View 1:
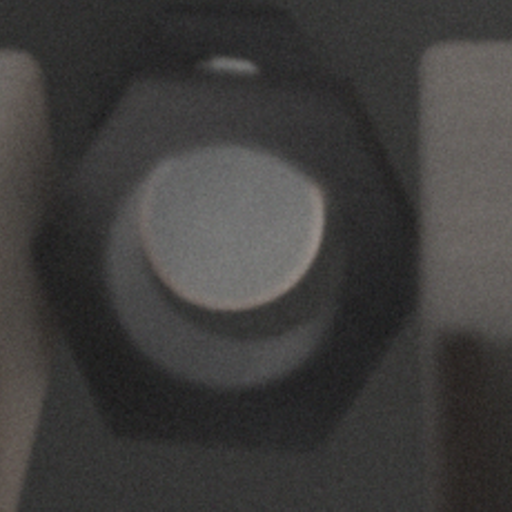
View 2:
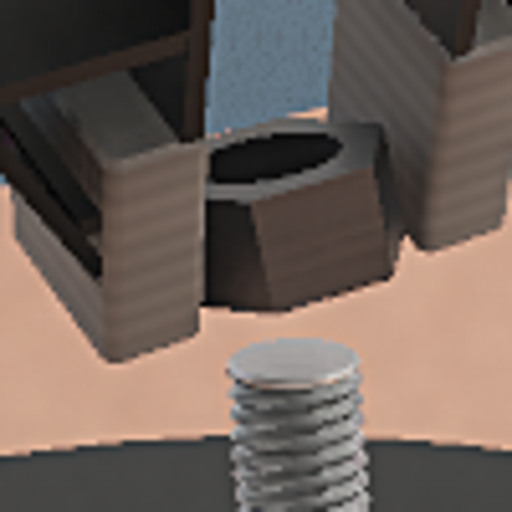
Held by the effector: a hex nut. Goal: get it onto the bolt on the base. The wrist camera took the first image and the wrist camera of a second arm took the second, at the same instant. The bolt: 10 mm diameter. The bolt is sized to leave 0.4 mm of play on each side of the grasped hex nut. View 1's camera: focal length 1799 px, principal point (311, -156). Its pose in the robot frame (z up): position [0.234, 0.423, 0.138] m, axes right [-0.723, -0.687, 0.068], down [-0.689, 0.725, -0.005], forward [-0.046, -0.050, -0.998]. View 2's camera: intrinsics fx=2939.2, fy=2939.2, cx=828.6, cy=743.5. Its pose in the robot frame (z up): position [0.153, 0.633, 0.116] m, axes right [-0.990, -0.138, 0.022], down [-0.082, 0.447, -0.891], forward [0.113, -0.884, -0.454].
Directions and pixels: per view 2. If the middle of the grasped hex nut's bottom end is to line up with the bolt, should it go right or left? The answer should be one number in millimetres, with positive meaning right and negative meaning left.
-0.3
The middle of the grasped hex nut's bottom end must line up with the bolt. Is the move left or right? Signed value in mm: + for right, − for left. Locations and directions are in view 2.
-0.3
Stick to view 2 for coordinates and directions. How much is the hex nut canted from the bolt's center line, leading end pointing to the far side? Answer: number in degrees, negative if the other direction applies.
2
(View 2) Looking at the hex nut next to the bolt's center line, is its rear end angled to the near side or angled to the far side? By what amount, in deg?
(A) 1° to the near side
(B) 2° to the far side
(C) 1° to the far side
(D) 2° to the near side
D
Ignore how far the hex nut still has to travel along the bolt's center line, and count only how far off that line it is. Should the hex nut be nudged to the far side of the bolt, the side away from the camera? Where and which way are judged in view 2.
No
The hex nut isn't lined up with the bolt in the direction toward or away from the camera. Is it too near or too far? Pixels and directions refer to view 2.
Too far
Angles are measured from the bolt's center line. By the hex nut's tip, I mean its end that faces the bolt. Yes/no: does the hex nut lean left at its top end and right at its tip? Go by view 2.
yes
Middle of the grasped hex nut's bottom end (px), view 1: (246, 232)
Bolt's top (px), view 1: (231, 218)
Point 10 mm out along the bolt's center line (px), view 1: (236, 261)
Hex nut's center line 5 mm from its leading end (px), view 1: (235, 251)
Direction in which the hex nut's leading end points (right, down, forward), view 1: [0.07, 0.04, 1.00]
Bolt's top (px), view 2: (293, 358)
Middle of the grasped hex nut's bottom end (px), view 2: (291, 269)
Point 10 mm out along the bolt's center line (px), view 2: (285, 225)
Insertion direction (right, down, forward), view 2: [-0.02, 0.89, 0.45]
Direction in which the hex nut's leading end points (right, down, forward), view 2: [0.11, 0.86, 0.50]
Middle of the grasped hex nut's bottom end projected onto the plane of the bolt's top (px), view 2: (297, 354)
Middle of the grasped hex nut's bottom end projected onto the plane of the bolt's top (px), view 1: (243, 206)
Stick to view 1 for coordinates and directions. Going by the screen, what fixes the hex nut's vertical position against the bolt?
Bring it lower
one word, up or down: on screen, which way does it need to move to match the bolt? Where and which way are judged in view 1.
down
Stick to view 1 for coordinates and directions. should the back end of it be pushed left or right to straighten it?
right
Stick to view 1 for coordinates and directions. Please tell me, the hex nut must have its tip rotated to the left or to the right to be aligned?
To the left.
